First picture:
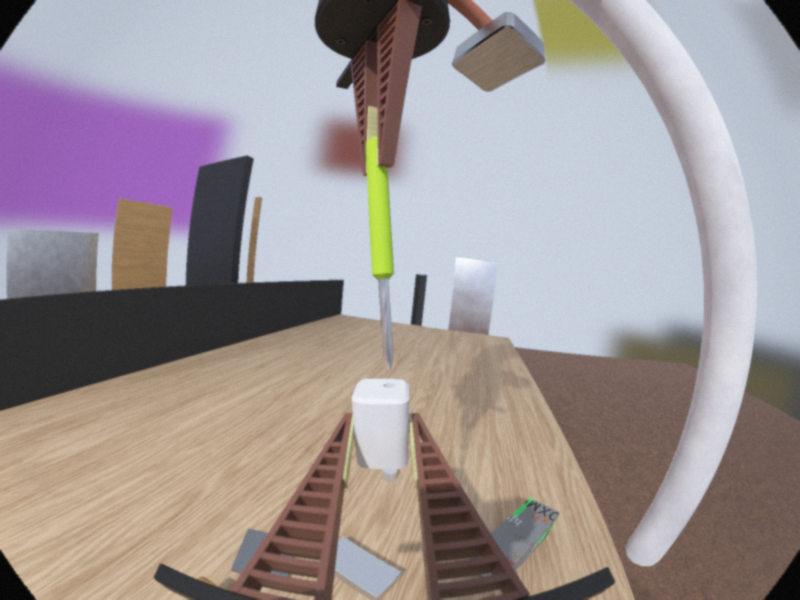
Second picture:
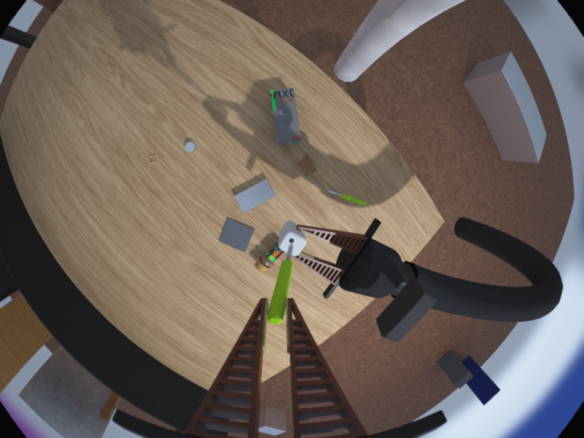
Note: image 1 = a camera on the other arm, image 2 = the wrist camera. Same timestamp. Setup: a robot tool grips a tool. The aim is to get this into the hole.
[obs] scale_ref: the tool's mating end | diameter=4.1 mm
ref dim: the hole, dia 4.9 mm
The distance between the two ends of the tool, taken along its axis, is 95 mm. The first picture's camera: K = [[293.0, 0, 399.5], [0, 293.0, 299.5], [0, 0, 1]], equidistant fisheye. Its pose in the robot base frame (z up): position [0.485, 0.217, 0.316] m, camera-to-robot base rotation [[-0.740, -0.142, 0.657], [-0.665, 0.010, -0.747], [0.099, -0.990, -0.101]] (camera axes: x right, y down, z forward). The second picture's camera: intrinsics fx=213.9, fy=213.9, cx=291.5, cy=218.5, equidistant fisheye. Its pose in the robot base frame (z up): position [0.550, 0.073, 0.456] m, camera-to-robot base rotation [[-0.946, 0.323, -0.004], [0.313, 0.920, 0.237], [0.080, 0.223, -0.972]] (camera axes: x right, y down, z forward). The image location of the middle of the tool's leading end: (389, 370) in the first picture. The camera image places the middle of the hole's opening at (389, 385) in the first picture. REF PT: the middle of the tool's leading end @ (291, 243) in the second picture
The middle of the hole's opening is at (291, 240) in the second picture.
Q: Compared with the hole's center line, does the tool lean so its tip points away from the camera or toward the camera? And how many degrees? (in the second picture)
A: away, 1°

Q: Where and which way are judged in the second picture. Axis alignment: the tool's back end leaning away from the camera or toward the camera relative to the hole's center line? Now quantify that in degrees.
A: toward, 1°
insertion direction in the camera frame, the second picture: [-0.04, -0.31, 0.95]
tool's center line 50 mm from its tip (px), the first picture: (381, 241)
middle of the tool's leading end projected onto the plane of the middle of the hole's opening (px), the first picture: (389, 385)

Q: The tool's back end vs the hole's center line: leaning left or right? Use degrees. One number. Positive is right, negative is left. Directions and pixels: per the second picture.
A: -7

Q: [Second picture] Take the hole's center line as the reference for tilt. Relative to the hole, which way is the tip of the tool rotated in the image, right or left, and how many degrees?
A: Right, 7 degrees
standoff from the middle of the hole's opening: 6.1 mm

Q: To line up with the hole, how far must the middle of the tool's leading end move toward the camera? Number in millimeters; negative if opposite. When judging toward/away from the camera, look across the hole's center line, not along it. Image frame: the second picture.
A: -0.2
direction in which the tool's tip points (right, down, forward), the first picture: [0.06, 1.00, 0.00]
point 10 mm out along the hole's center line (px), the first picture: (389, 361)
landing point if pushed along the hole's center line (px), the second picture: (291, 240)
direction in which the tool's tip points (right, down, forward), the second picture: [0.09, -0.31, 0.95]
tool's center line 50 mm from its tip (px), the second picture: (284, 273)
